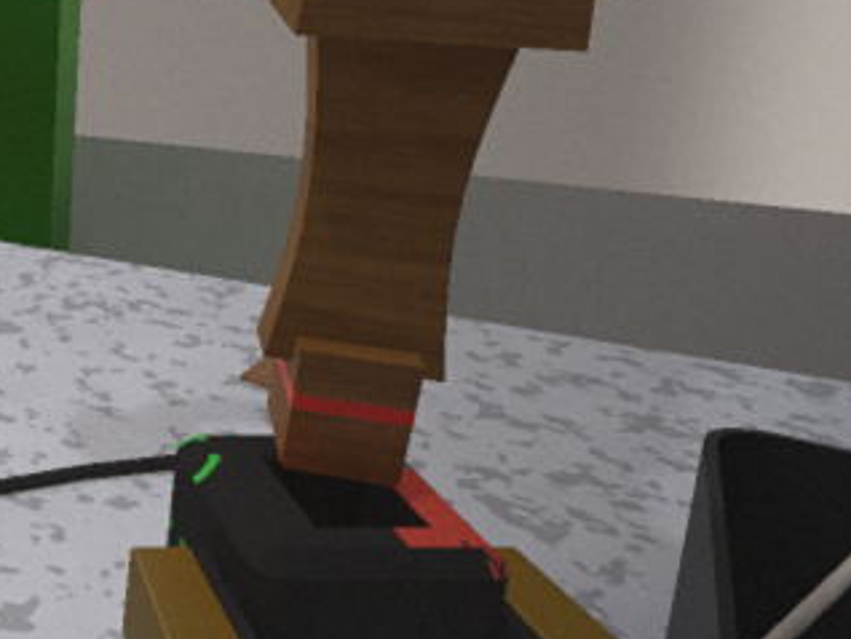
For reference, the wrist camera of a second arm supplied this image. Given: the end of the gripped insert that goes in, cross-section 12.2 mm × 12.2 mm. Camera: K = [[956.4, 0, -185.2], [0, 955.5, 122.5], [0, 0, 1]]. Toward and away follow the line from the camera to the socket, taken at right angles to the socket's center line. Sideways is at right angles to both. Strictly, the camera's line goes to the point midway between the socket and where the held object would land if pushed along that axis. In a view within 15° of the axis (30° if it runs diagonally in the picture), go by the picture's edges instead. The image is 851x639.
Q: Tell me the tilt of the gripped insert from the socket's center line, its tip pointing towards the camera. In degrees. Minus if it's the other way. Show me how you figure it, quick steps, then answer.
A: If it were straight, the gripped insert would be seen about 61° from end-on
It's seen about 58° from end-on
Its tail end leans 61 - 58 = 3° closer to the camera, so its tip points farther from the camera
=> -3
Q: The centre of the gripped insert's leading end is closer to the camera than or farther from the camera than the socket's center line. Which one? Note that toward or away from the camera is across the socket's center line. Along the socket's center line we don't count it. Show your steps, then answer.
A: Tip at (328, 446), socket at (344, 489)
Gap along the axis ≈ 2.8 mm
Pushed straight in, it lands at (325, 467)
Its miss has a component of 16.0 px farther from the camera
Scale that way ≈ 4.43 px/mm
Offset = 16.0 / 4.43 = 3.6 mm
=> farther
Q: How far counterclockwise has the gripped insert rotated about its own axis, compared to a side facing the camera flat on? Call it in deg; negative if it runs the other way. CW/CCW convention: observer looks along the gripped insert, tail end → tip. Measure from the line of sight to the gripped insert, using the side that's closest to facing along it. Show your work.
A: Across its tip, its midline runs from (275, 437) to (382, 455)
Square to the camera, that would run from (275, 430) to (383, 463)
So it's rolled about 15° counterclockwise
=> 15
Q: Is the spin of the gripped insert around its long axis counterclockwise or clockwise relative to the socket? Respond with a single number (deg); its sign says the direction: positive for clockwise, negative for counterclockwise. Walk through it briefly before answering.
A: Across its tip, its midline runs from (275, 437) to (382, 455)
Matched to the socket, that would run from (280, 446) to (376, 446)
So it's rolled about 17° clockwise
=> 17
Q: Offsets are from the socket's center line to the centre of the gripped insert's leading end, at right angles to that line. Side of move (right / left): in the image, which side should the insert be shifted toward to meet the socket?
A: Right
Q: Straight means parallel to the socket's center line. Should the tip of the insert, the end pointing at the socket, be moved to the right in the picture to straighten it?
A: Yes
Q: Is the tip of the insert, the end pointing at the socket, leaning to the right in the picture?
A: No
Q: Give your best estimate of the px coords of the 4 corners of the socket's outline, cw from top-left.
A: (264, 457), (368, 457), (434, 525), (317, 525)
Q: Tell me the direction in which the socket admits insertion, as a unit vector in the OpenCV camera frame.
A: [0.00, 0.97, 0.25]
